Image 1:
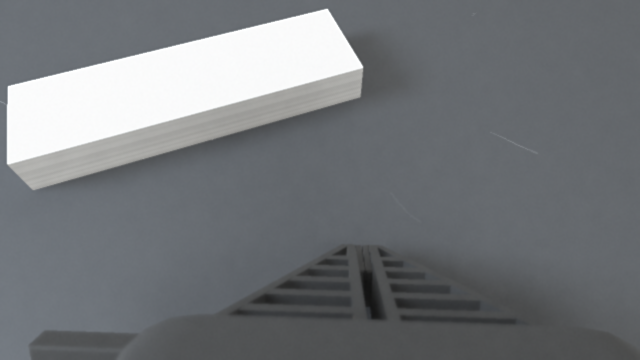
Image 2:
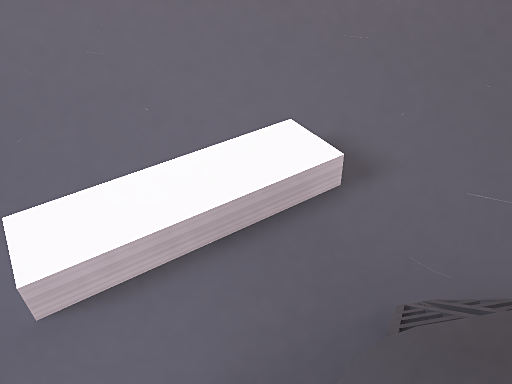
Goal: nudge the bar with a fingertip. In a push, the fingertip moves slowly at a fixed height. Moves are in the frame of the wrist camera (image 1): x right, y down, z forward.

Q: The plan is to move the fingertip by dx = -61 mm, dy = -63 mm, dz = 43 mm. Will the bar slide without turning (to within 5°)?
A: No
